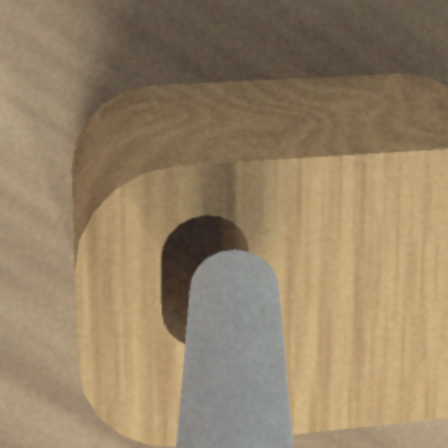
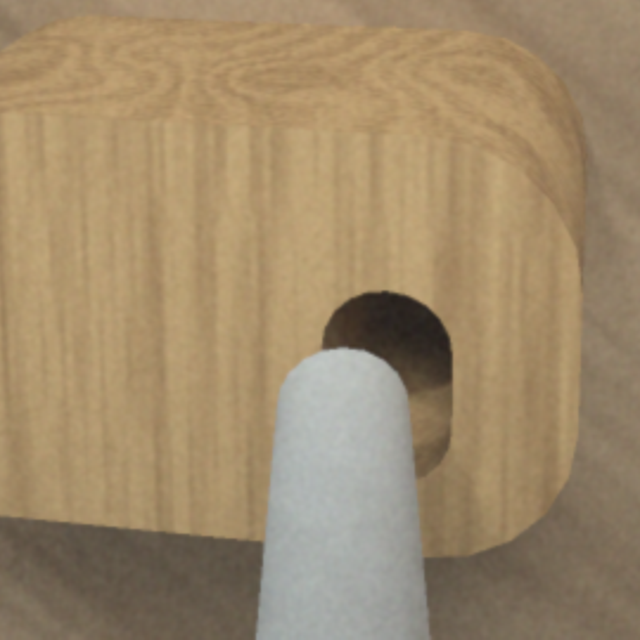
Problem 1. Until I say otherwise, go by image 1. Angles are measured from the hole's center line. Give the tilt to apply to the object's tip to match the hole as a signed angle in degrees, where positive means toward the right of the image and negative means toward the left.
-9°

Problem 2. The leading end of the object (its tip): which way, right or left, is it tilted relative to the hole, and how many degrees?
Right, 9°

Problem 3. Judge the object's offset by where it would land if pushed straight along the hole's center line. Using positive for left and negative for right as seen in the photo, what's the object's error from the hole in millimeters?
-1.9 mm
